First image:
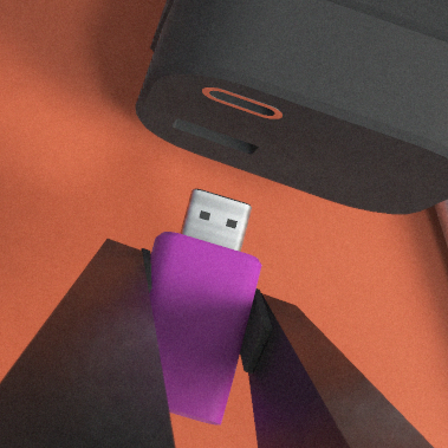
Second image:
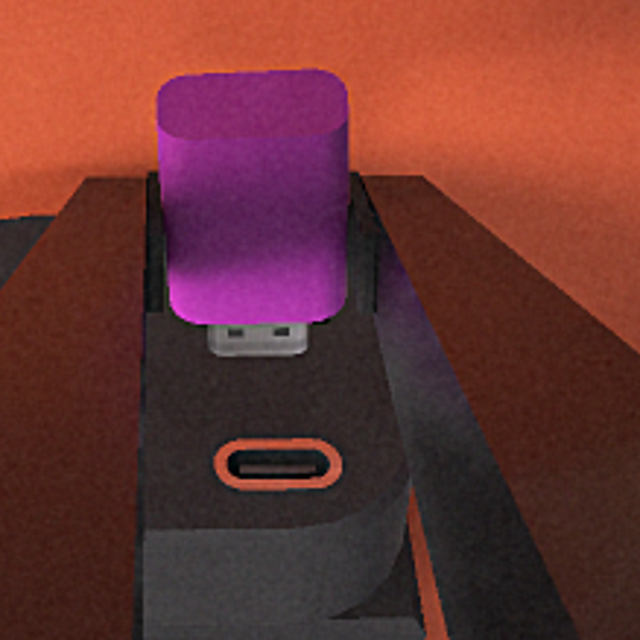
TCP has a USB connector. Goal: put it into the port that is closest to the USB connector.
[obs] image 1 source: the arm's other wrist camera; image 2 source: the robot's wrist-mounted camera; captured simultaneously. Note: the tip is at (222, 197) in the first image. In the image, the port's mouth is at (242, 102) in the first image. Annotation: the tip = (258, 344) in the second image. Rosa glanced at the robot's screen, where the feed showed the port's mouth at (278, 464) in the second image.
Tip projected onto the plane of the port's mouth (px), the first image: (249, 114)
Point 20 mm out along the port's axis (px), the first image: (194, 246)
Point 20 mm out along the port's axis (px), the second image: (288, 314)
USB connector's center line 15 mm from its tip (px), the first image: (193, 306)
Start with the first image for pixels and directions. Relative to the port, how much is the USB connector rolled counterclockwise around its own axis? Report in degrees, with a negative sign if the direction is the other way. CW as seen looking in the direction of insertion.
-2
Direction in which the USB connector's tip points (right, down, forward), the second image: [0.12, 0.70, 0.70]
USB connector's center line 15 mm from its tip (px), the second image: (255, 227)
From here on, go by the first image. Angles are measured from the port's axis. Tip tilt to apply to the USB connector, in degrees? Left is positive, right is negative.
-3°
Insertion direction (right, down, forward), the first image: [0.33, -0.93, 0.16]
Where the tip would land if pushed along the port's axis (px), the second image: (253, 431)
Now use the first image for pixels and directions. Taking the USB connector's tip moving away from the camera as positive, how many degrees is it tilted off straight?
2°
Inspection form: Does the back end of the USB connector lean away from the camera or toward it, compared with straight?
The back end leans 2° toward the camera.
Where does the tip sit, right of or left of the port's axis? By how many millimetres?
1 mm right
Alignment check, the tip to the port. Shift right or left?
Left
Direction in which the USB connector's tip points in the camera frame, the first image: [0.28, -0.94, 0.20]
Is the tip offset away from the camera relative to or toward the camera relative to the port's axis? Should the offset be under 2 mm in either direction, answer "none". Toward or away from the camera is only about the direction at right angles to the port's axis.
Away
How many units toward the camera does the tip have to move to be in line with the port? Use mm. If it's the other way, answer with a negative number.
4
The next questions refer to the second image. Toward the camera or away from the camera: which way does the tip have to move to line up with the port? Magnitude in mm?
3 mm toward
